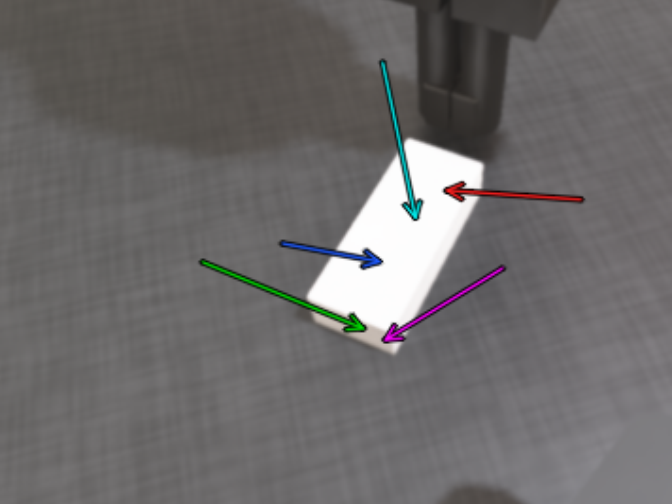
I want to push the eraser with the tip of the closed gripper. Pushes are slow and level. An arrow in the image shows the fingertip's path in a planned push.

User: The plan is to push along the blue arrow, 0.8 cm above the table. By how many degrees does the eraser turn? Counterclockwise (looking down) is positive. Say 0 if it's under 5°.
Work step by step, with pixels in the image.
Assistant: The push goes from (282, 243) to (379, 261).
In the image, it goes mostly right.
The center of mass is at (401, 240).
The push's line passes below the center of mass.
Pushing right, below the center of mass, turns it counterclockwise.
Answer: 35
